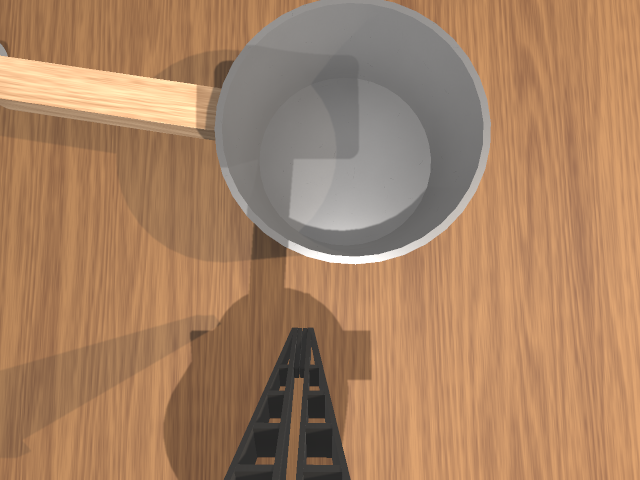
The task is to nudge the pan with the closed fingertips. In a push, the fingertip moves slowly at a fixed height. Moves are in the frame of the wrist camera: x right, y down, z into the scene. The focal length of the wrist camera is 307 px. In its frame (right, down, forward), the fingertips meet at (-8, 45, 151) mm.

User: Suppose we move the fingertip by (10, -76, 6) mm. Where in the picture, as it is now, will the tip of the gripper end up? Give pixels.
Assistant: (324, 179)

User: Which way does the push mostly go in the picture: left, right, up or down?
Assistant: up

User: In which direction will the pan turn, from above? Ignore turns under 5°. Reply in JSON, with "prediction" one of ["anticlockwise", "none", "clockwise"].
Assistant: {"prediction": "none"}

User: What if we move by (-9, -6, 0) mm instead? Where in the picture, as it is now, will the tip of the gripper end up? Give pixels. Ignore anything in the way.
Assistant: (284, 320)

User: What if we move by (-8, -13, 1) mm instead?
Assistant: (287, 304)
